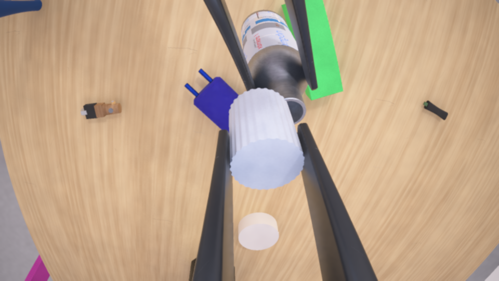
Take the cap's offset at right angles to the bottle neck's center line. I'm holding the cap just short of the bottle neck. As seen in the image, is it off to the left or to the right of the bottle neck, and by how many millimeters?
To the left, 11.0 mm
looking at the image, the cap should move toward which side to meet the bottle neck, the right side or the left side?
the right side
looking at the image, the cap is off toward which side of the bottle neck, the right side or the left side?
the left side
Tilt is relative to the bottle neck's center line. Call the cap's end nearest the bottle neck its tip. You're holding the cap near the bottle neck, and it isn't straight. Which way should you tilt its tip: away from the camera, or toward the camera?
toward
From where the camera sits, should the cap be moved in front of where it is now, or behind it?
behind
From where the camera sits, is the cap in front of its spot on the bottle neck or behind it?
in front
